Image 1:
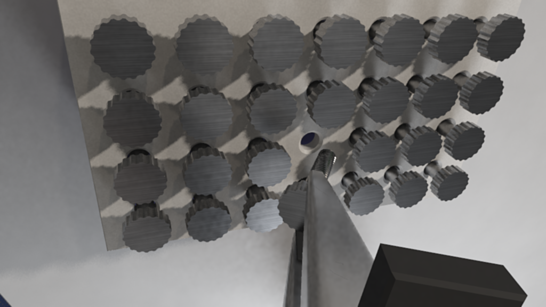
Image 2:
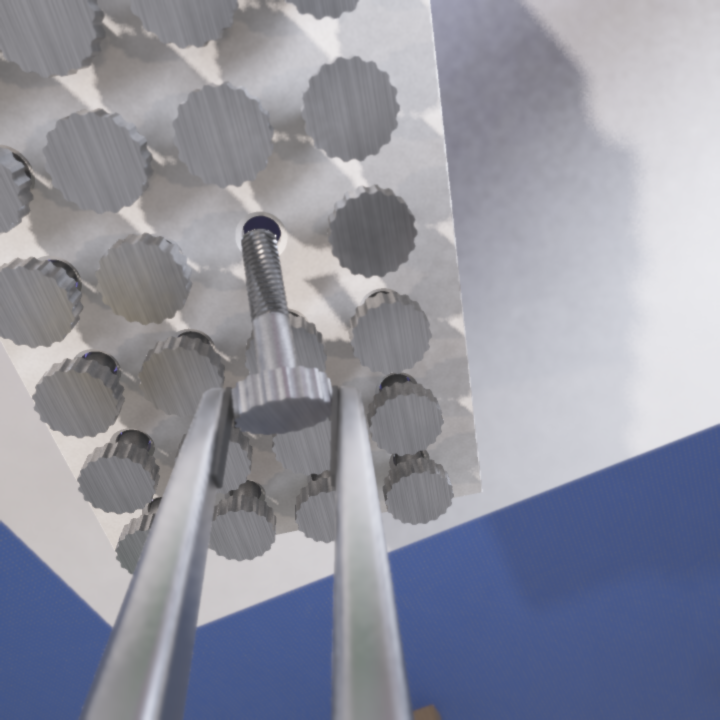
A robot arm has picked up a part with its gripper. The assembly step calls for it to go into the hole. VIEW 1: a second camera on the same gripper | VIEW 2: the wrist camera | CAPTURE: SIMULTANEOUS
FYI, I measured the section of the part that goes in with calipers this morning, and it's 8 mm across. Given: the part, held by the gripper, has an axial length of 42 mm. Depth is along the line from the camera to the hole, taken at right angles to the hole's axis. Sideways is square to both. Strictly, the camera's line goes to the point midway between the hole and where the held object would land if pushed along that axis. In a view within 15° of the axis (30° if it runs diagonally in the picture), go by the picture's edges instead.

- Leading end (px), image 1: (327, 156)
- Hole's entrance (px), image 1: (311, 142)
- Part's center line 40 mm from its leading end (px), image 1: (304, 209)
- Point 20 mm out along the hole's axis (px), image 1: (329, 165)
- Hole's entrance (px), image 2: (261, 237)
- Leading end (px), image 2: (258, 239)
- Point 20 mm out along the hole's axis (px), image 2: (256, 265)
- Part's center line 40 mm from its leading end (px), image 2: (284, 408)
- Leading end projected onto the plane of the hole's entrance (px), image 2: (260, 224)
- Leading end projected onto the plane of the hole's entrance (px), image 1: (316, 143)
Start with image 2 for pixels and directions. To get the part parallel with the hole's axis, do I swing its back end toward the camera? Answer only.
Yes
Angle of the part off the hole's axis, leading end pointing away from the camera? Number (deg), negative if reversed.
-33.9
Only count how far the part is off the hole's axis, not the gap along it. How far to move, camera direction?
3 mm away from the camera.
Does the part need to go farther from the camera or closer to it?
Farther from the camera, by 3 mm.
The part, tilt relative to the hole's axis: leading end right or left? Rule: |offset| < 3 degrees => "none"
Left
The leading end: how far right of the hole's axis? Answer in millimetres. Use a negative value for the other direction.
-1
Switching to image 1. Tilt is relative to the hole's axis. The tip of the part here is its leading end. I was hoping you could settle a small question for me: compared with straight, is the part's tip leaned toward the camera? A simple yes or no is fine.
No
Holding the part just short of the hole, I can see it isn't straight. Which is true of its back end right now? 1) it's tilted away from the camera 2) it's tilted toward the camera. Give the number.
2
